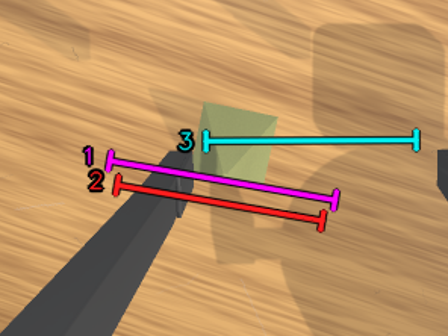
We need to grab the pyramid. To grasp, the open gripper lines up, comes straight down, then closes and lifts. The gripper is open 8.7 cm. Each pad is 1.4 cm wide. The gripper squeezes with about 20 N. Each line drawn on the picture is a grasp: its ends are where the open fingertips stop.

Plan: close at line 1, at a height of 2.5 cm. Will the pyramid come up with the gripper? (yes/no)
no
